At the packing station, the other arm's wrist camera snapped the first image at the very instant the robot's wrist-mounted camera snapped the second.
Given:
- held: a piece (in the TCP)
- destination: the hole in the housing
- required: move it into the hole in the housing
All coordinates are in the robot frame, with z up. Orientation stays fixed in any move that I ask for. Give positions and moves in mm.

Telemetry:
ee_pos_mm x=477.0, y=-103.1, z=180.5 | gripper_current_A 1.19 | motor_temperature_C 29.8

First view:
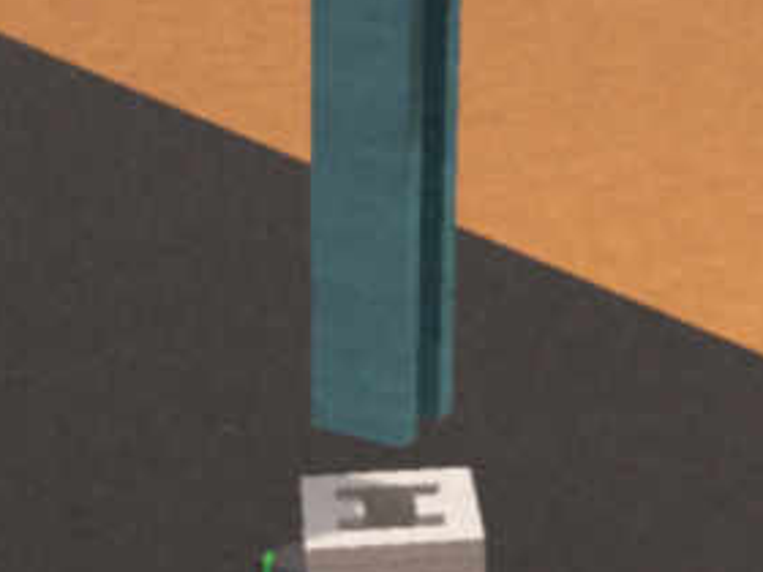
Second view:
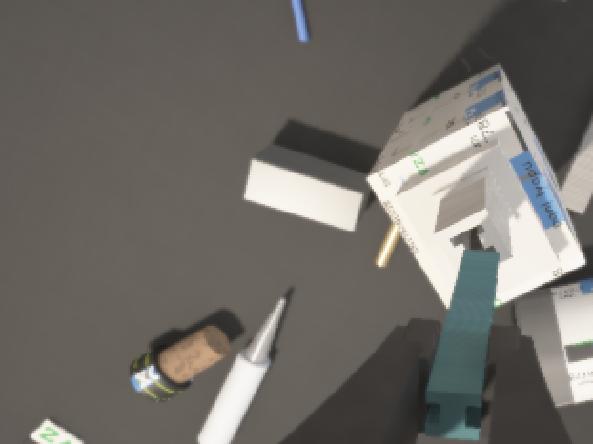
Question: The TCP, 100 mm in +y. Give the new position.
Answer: x=477.0, y=-3.1, z=180.5
